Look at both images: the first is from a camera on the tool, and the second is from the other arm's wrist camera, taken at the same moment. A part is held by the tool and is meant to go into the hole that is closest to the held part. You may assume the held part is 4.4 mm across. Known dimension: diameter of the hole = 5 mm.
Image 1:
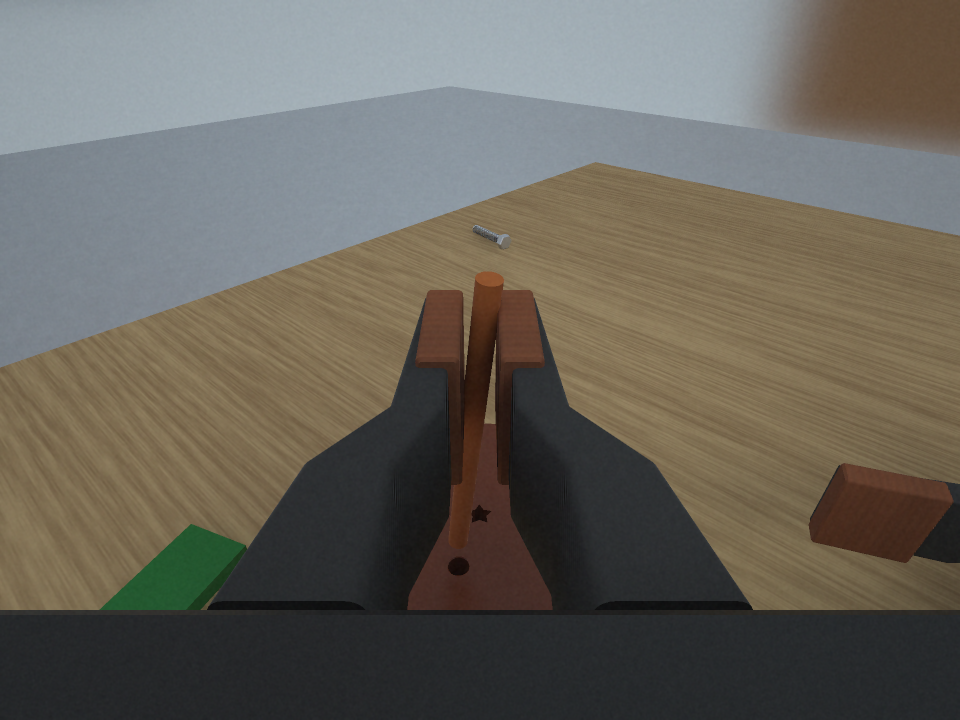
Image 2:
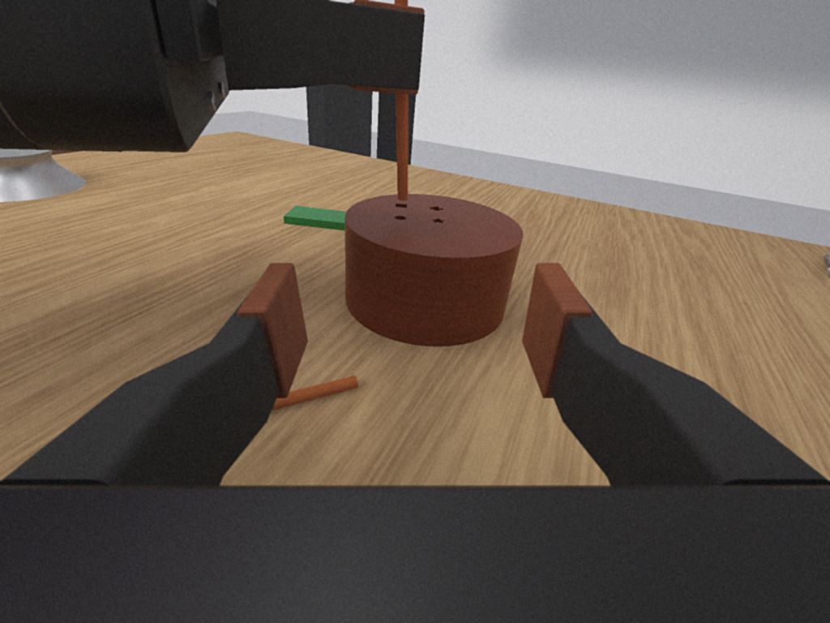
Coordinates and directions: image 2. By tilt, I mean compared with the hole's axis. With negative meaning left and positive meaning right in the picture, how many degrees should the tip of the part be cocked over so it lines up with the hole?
-4°
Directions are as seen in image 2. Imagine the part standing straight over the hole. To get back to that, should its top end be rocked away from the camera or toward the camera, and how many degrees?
Away from the camera, 7 degrees.
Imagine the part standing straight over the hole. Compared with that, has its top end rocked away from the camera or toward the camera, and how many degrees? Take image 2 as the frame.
Toward the camera, 7 degrees.
